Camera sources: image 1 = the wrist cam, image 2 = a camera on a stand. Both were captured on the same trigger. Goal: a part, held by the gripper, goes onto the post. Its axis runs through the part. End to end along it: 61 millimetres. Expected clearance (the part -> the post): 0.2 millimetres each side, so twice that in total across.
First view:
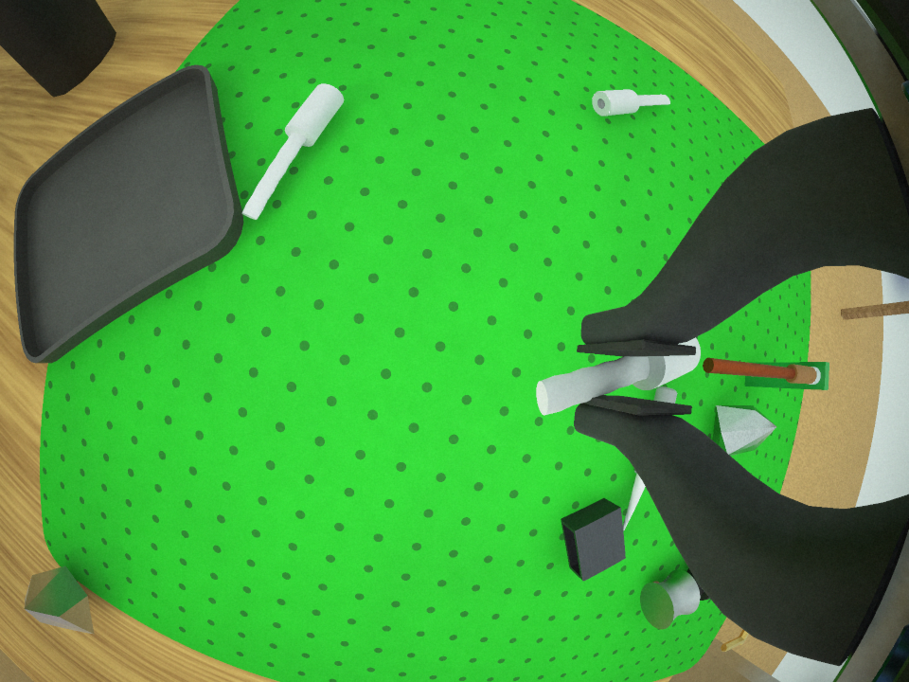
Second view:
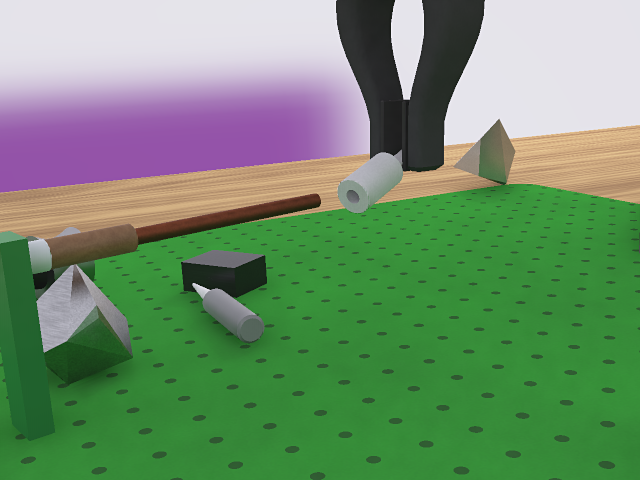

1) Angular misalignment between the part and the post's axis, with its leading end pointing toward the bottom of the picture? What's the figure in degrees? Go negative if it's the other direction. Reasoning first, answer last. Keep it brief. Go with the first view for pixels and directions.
Leading end at (682, 351)
50 mm back along its center line: (579, 386)
If it were straight, that would be at (542, 334)
The difference has a component of 45.7 px toward the bottom of the picture
At about 4.38 px/mm, that's 45.7 / 4.38 = 10.4 mm
Its back end leans asin(10.4 / 50) = 12° that way, so its leading end points toward the top of the picture
=> -12
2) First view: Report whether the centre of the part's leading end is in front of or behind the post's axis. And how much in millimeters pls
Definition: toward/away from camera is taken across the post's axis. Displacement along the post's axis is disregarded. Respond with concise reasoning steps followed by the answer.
The first view: leading end at (682, 351), post at (708, 365)
The second view: leading end at (352, 196), post at (316, 200)
Let g be the gap along the axis, d the offset away from the first view's camera, and s the offset downward in the first view
s ≈ -3.5 mm
In the first view it looks 9.0 mm out along the axis: 0.62 g + 0.79 d + 0.02 s = 9.0
In the second view it looks 12.9 mm out along the axis: 0.8 g - 0.09 d - 0.6 s = 12.9
Solving: g = 13.6 mm, d = 0.8 mm
=> 0.8 mm behind
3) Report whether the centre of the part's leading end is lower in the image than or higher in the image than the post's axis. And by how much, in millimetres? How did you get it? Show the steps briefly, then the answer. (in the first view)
Leading end at (682, 351), post at (708, 365)
Gap along the axis ≈ 13.6 mm
Pushed straight on, it lands at (707, 354)
Its miss has a component of 10.7 px toward the top of the picture
Scale that way ≈ 3.05 px/mm
Offset = 10.7 / 3.05 = 3.5 mm
=> 3.5 mm higher
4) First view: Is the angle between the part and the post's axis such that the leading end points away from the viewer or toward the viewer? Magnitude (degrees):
17° away
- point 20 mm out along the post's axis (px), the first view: (669, 361)
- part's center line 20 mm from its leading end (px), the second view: (381, 173)
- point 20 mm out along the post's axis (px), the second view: (359, 191)
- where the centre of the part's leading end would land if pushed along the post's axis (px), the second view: (322, 202)
